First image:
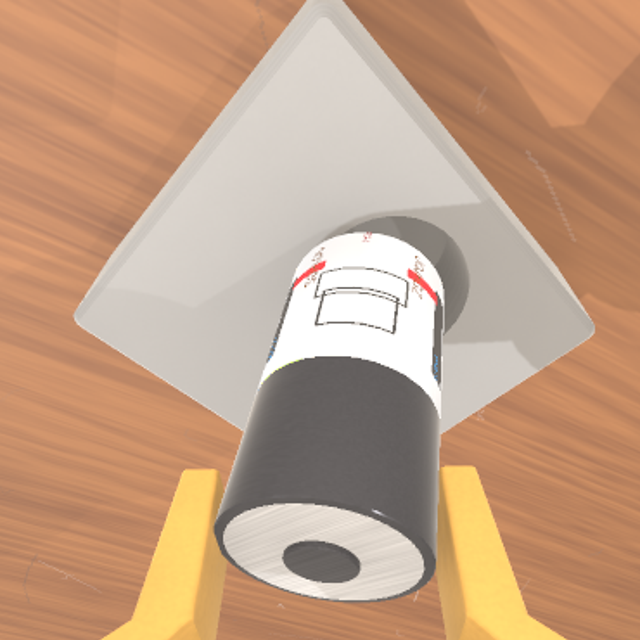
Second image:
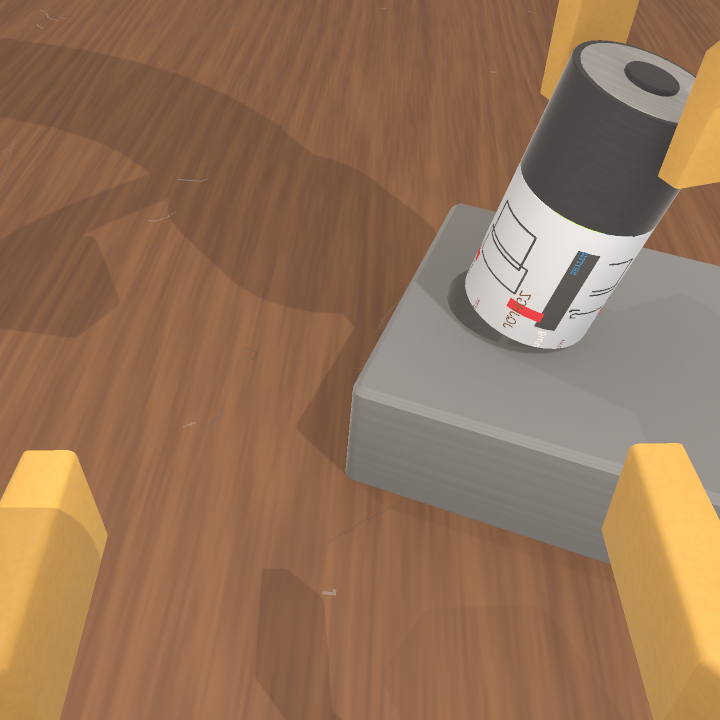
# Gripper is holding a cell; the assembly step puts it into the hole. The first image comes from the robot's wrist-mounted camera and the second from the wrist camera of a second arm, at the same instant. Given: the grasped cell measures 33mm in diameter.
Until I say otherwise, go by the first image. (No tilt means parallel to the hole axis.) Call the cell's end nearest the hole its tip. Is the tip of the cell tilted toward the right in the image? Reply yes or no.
yes

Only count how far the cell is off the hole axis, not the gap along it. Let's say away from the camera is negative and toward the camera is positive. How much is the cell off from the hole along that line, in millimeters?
+2 mm

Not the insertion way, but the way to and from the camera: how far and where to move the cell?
2 mm farther from the camera

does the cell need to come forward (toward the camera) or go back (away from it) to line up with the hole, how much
back, 2 mm

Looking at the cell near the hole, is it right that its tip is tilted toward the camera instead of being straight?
Yes

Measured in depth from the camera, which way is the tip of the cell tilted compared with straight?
Toward the camera

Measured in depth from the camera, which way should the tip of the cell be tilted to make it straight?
Away from the camera

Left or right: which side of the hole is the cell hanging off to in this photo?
left

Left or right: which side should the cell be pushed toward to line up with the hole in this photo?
right
